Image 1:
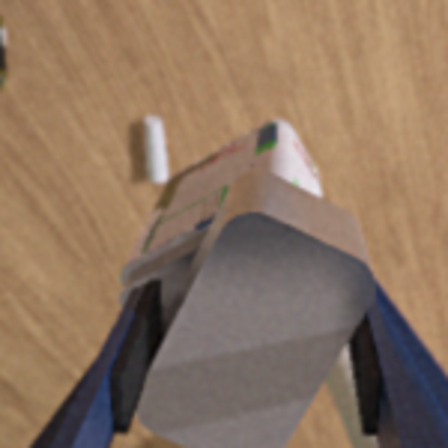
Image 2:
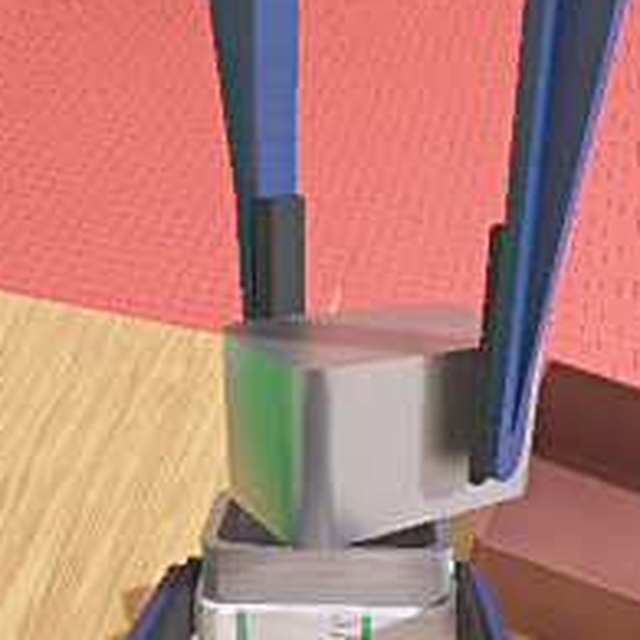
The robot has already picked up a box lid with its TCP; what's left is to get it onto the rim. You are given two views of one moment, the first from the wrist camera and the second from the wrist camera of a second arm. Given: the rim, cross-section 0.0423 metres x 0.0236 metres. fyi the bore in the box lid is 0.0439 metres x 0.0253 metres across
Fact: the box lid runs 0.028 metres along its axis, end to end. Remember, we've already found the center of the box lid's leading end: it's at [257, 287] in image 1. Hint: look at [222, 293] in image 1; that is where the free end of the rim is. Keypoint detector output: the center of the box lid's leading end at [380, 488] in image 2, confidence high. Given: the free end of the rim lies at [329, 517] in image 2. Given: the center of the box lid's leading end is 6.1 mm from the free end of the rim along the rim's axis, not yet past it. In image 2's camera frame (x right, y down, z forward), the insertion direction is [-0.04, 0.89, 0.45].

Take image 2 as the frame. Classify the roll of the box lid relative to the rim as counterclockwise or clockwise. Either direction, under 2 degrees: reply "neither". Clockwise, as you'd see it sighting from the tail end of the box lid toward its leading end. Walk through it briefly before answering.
Across its leading end, its midline runs from [255, 519] to [486, 463]
Matched to the rim, that would run from [241, 485] to [518, 492]
So it's rolled about 33° counterclockwise
So: Counterclockwise
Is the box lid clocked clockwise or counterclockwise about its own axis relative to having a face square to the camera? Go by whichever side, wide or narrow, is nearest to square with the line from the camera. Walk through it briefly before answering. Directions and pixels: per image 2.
Across its leading end, its midline runs from [255, 519] to [486, 463]
Square to the camera, that would run from [241, 483] to [518, 494]
So it's rolled about 35° counterclockwise
So: Counterclockwise
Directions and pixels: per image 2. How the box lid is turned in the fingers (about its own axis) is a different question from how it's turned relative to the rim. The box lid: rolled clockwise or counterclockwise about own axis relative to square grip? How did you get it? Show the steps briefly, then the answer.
Across its leading end, its midline runs from [255, 519] to [486, 463]
Square in the fingers, that would run from [301, 543] to [442, 447]
So it's rolled about 26° clockwise
So: Clockwise
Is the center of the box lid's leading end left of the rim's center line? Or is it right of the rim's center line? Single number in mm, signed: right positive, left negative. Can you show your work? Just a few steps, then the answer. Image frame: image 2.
Leading end at [380, 488], rim at [329, 517]
Gap along the axis ≈ 6.1 mm
Pushed straight on, it lands at [379, 520]
Its miss has a component of 50.1 px right
Scale that way ≈ 5.67 px/mm
Offset = 50.1 / 5.67 = 8.8 mm
So: 8.8
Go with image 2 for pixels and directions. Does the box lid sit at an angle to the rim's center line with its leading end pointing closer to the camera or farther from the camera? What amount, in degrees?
0 degrees
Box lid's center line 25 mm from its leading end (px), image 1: [252, 342]
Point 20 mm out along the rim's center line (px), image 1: [215, 334]
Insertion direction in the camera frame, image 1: [-0.05, -0.36, 0.93]
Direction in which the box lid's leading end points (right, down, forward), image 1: [-0.05, -0.36, 0.93]
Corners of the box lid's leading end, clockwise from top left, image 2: [216, 486], [439, 438], [540, 491], [300, 558]
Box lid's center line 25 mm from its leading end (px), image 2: [386, 346]
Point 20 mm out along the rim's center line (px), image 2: [330, 409]
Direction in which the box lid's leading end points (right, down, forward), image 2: [-0.04, 0.89, 0.45]
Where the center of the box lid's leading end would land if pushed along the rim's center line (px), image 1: [258, 276]
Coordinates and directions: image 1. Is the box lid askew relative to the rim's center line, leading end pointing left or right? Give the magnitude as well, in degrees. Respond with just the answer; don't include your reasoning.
0 degrees
